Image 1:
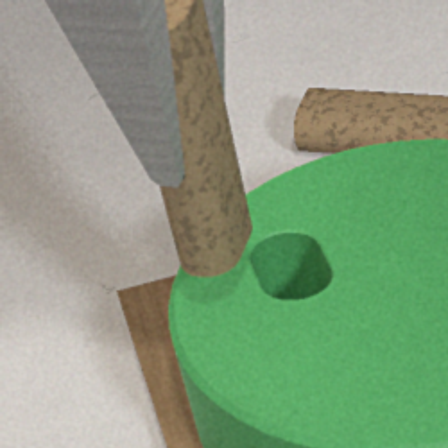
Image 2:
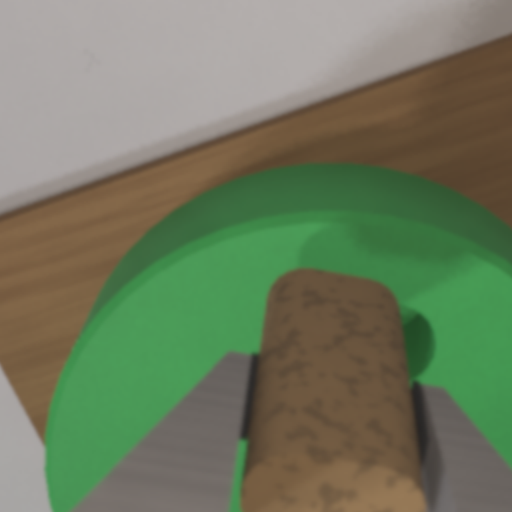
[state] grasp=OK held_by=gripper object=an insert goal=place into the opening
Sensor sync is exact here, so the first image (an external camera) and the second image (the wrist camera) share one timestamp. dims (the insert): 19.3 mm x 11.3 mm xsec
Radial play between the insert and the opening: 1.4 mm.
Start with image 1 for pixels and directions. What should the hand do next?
Turn the insert 30° counterclockwise, as seen from its rear end. Move the insert 12.9 mm right and 2.6 mm away from the camera. Then push it straight in.

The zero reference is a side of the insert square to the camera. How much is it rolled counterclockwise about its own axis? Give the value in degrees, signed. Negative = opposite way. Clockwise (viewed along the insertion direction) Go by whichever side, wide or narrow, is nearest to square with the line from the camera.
-25
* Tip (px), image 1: [216, 244]
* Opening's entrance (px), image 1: [290, 264]
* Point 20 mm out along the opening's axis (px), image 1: [274, 179]
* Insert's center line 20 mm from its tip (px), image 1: [195, 156]
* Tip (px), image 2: [333, 309]
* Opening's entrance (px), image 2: [367, 354]
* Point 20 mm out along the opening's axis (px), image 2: [371, 417]
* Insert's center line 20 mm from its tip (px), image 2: [333, 373]
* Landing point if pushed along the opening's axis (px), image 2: [332, 283]
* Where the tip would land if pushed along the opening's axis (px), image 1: [226, 284]

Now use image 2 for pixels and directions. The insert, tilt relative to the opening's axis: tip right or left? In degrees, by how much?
0°
